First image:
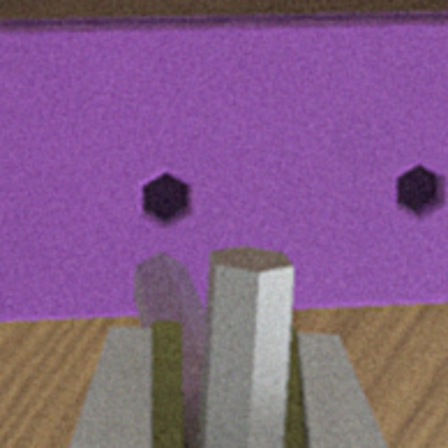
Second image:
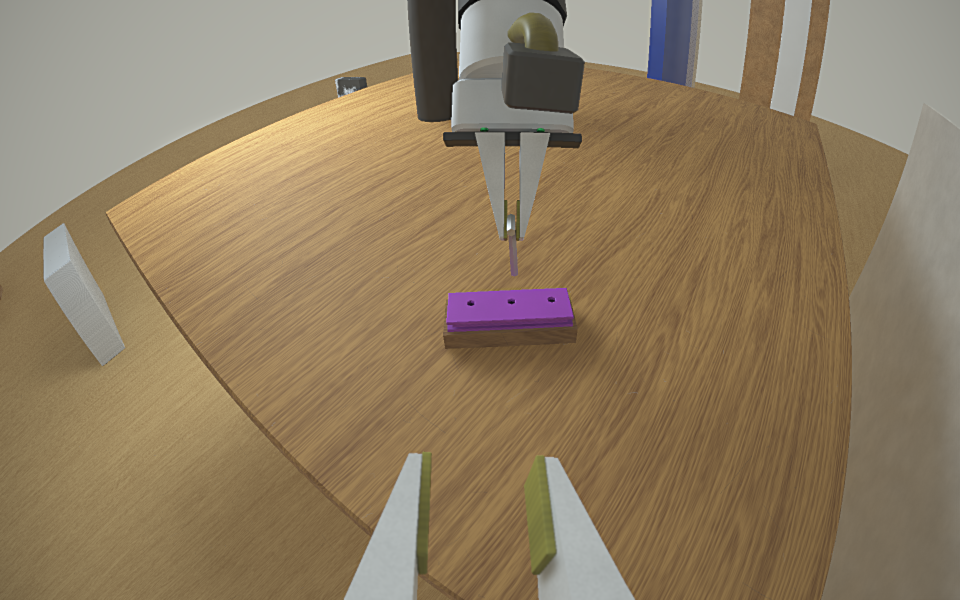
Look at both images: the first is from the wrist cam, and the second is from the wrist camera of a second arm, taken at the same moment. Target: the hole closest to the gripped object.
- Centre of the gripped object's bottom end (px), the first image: (159, 279)
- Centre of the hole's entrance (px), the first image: (165, 199)
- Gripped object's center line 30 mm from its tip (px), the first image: (209, 423)
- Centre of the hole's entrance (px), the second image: (511, 301)
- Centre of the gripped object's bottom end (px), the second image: (514, 274)
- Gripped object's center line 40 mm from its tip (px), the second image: (511, 220)
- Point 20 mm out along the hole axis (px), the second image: (511, 277)
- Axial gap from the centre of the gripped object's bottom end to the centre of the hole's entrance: 22 mm
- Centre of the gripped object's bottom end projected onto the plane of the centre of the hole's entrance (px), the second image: (514, 299)
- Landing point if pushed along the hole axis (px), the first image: (144, 212)
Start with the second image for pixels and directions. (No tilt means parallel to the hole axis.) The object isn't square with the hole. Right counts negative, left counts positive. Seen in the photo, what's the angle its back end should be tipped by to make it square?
-2°
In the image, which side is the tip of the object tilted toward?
Right
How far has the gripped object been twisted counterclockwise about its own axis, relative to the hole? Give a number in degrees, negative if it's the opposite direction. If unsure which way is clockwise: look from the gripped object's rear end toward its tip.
-4
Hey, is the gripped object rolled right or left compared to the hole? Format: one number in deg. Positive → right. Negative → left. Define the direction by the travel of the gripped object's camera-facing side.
-4
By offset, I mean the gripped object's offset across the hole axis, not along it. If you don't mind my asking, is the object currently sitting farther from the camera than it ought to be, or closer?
farther
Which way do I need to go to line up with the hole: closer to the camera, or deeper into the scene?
Closer to the camera.
